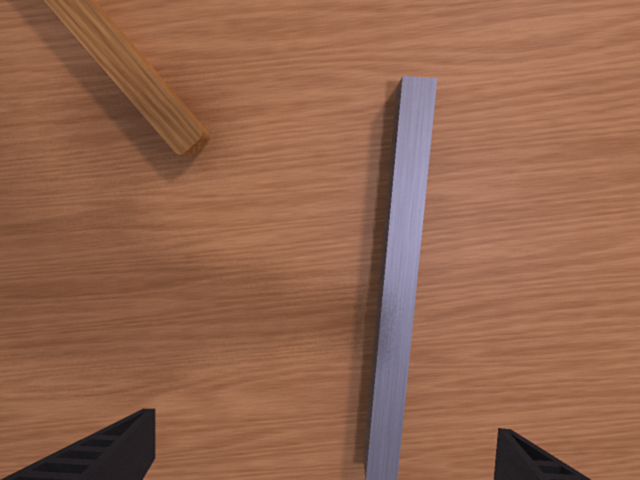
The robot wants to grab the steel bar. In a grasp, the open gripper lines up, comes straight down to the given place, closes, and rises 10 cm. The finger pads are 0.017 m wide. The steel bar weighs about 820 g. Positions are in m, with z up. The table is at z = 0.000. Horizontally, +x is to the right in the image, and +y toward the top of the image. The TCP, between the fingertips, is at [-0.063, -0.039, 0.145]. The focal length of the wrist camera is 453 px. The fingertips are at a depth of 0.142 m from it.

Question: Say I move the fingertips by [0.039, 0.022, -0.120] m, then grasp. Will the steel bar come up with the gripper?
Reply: No

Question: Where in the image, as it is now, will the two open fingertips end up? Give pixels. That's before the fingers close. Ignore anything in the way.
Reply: [303, 286] and [492, 295]
